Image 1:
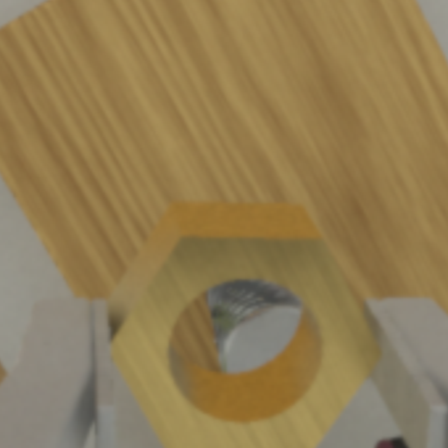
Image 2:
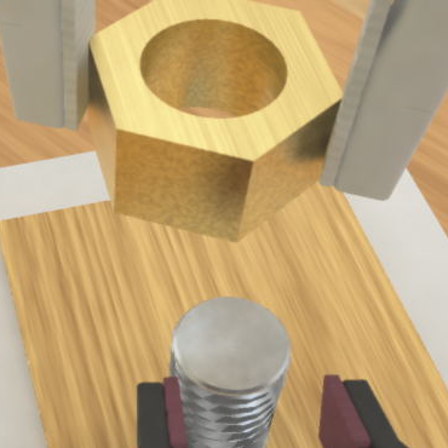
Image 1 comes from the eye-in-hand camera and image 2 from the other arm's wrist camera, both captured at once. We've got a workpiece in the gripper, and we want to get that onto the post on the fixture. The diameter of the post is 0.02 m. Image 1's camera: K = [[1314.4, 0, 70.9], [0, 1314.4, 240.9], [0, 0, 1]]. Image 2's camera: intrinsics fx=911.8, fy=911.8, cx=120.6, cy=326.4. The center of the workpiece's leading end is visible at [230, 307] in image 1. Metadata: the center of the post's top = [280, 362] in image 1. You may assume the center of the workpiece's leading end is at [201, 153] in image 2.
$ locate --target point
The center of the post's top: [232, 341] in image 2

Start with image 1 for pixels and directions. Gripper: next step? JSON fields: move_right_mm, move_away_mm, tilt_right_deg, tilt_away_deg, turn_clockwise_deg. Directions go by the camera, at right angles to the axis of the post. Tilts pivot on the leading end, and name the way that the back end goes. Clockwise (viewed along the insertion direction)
{"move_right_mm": 5.0, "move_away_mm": 20.4, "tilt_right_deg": -1, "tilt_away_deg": -1, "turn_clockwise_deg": 0}
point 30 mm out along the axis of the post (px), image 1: [307, 442]
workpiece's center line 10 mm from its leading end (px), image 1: [238, 332]
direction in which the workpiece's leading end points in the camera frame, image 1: [0.00, -0.30, 0.95]
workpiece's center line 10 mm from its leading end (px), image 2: [208, 104]
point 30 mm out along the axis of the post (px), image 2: [255, 220]
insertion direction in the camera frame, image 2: [0.00, 0.57, 0.82]
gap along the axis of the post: 22.5 mm
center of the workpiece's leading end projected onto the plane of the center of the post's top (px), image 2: [191, 246]
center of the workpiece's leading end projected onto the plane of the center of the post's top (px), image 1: [217, 259]
